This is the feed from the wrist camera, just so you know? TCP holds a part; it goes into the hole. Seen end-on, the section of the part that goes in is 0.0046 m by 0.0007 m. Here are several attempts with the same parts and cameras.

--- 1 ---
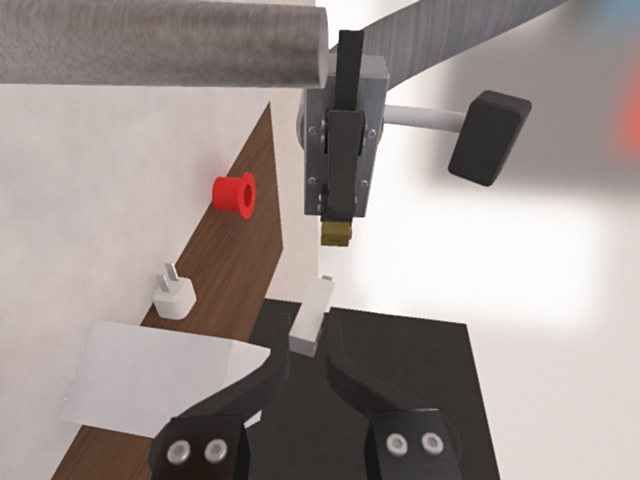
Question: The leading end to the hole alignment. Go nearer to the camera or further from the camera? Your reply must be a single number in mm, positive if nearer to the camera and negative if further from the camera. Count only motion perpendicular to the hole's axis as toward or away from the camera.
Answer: -1.5

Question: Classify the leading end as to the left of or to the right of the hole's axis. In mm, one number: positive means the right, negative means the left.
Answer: -2.8

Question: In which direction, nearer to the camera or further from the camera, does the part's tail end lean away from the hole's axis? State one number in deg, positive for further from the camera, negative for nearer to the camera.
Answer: -13

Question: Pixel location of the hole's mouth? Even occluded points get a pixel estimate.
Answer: (335, 240)

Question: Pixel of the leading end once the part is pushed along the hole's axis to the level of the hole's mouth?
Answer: (329, 238)

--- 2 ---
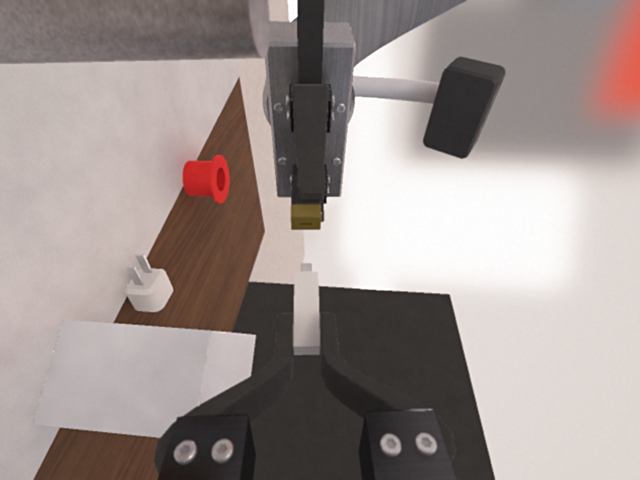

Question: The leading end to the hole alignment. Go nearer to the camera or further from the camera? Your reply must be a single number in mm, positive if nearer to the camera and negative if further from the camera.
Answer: 0.0

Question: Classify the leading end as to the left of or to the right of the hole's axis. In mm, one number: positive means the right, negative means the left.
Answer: 0.0

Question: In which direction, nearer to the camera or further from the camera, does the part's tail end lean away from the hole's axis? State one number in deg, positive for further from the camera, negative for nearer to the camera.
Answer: 0

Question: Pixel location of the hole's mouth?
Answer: (306, 224)

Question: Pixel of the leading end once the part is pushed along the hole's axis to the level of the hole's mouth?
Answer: (306, 224)

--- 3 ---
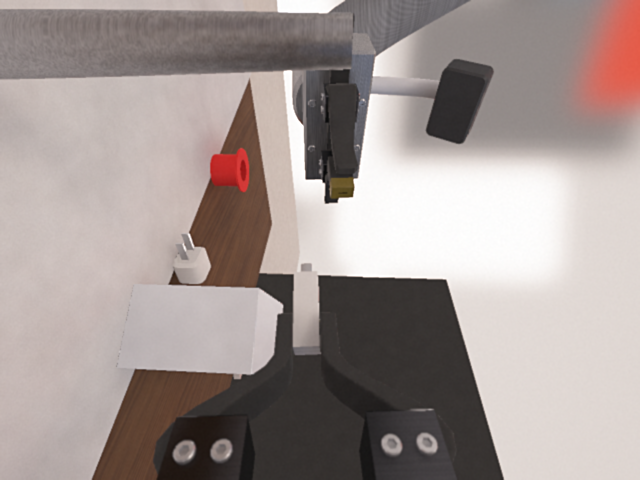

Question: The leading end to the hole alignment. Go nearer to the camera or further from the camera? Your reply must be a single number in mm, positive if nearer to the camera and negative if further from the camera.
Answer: -23.5

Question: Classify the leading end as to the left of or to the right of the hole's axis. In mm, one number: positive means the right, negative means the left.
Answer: -20.3

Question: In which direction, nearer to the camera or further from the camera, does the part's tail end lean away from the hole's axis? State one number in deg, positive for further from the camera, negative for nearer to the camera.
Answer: 0

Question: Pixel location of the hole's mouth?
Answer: (342, 193)

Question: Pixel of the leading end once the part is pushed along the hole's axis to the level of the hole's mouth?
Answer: (301, 164)

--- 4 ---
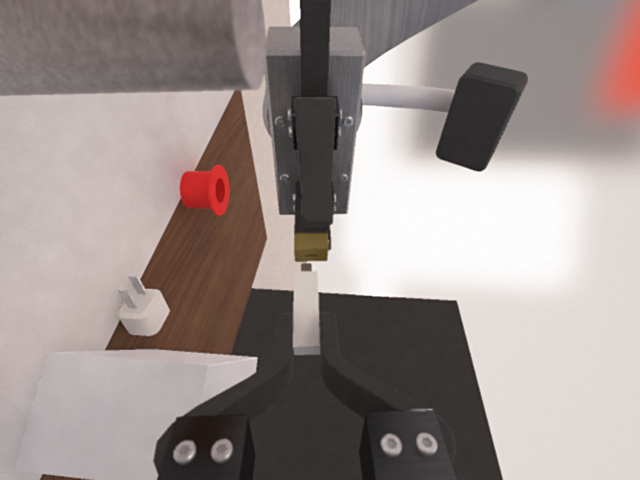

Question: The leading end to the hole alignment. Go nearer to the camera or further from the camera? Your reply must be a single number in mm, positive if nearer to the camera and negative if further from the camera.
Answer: 5.4

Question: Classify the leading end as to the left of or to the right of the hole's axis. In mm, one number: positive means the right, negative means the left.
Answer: -2.0

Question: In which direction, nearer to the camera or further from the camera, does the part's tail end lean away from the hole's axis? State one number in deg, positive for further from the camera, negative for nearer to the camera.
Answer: 0

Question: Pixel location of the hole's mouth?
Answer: (311, 255)

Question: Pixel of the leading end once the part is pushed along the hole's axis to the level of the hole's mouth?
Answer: (306, 263)

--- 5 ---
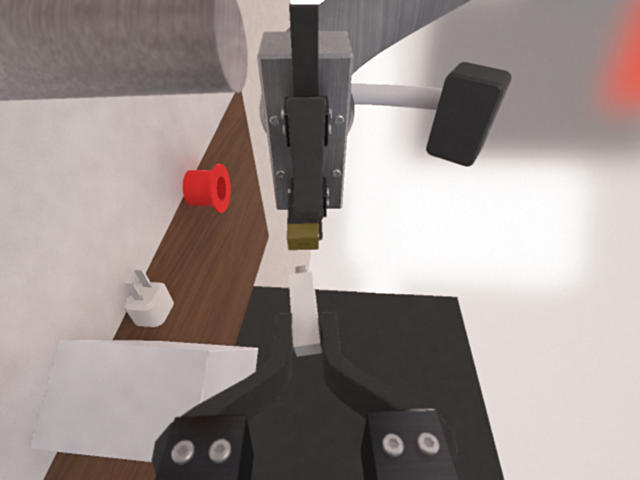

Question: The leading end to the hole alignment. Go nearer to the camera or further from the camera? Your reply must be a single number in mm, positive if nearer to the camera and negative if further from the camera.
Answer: 1.3

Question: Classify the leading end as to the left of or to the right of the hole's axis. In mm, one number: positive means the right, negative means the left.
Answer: -1.0

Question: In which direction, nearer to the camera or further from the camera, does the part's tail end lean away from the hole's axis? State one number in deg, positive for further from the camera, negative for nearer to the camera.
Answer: -4

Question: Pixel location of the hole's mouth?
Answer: (303, 244)

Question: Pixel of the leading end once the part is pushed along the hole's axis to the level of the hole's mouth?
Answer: (300, 246)

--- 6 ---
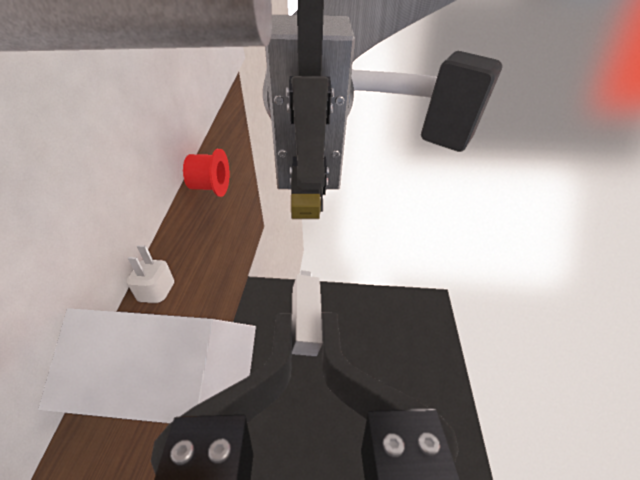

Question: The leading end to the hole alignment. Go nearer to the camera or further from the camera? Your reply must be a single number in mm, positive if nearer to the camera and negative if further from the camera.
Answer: 4.6

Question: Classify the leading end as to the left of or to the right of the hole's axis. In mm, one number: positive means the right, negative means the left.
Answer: -0.1

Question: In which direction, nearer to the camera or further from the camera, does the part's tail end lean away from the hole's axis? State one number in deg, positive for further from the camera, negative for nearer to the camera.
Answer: -12

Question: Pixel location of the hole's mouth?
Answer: (305, 213)

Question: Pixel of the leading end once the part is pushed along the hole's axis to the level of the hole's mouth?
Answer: (305, 219)

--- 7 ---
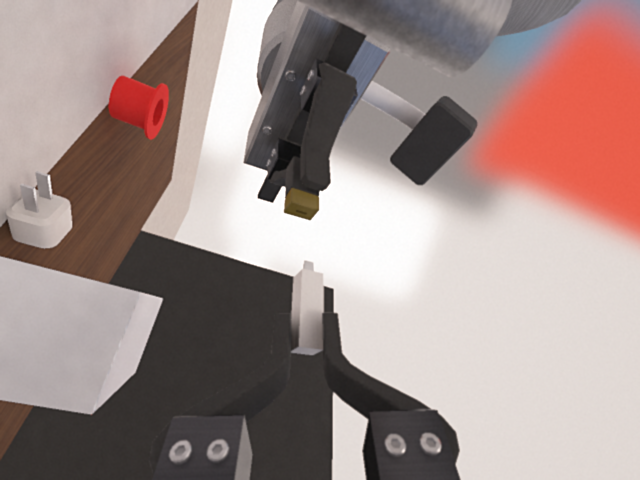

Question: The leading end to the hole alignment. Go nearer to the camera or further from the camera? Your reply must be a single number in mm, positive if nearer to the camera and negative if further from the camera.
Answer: 4.0

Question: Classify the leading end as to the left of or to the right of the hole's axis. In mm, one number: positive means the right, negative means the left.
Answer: 3.8

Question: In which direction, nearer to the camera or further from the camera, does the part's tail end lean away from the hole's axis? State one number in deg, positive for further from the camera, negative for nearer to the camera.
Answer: 0

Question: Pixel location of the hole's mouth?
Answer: (301, 212)

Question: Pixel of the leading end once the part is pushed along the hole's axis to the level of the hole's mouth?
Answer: (310, 218)

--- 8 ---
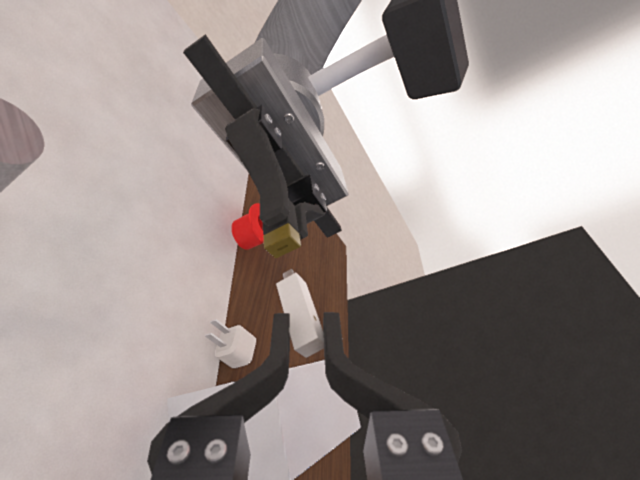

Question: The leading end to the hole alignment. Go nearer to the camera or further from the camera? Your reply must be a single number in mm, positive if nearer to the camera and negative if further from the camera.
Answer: 1.6

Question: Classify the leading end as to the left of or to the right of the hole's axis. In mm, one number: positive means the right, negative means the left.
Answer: 0.9

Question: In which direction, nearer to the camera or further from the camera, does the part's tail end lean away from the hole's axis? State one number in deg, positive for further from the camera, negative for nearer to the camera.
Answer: -5

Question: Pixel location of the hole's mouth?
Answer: (282, 247)

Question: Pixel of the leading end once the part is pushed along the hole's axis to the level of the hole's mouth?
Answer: (285, 249)
